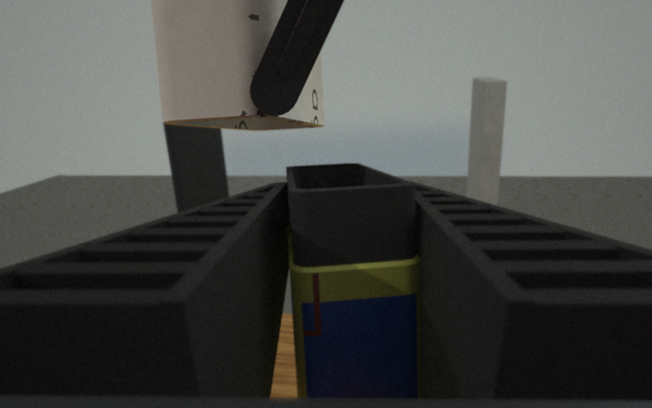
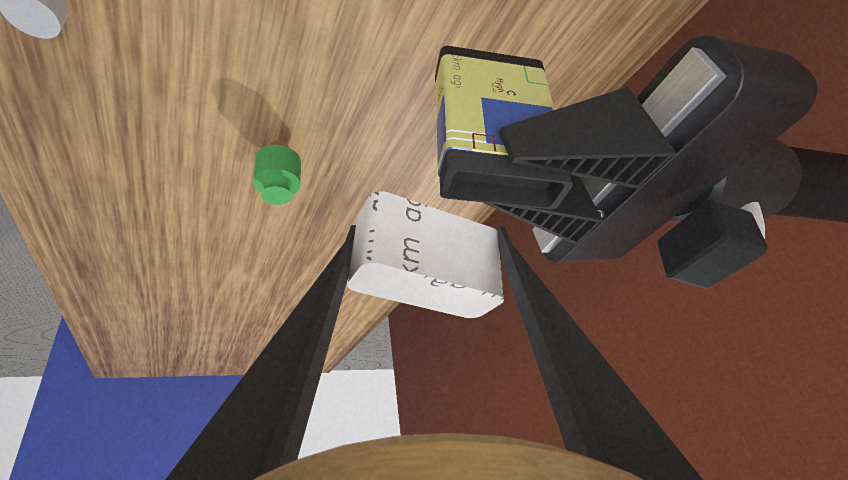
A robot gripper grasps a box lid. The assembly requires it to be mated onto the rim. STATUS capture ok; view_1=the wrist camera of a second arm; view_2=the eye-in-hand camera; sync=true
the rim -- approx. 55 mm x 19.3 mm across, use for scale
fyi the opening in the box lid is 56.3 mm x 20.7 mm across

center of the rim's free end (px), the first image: x=333, y=173
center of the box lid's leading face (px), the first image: x=259, y=125
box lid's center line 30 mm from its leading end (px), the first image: x=252, y=9
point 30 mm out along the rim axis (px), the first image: x=326, y=21
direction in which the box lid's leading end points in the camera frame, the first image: [0.05, 0.99, 0.13]
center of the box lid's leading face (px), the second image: x=429, y=225
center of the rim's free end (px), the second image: x=505, y=190
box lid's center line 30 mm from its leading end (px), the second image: x=427, y=286
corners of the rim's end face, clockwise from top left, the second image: x=448, y=168, x=575, y=182, x=555, y=210, x=438, y=197
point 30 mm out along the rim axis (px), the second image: x=513, y=249
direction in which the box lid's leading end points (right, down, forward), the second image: [0.03, -0.83, 0.55]
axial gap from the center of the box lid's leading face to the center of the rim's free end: 11 mm
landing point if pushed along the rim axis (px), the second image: x=428, y=205
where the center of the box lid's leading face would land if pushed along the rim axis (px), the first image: x=262, y=166
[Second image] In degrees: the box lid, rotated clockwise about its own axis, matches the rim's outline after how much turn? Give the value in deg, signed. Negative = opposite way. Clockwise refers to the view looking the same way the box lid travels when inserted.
-17
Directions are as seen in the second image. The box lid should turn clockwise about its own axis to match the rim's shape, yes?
no
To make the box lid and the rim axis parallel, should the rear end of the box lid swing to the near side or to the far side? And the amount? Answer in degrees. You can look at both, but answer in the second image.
far side, 1°
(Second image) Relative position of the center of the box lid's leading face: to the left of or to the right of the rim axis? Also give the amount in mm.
left, 34 mm
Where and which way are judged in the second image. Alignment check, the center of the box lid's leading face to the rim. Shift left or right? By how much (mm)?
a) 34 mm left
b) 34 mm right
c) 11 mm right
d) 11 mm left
b
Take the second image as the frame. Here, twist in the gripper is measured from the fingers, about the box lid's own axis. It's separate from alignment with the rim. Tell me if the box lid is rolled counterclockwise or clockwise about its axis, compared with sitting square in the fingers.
clockwise
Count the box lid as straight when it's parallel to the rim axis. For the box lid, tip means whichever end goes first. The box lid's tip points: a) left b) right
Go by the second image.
b
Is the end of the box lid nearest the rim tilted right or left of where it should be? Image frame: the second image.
right
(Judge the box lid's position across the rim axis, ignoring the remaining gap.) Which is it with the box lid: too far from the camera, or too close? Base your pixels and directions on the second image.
Too far from the camera, 6 mm.
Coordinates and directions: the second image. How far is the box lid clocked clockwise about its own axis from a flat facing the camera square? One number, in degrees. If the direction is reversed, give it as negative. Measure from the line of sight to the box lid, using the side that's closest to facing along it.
26
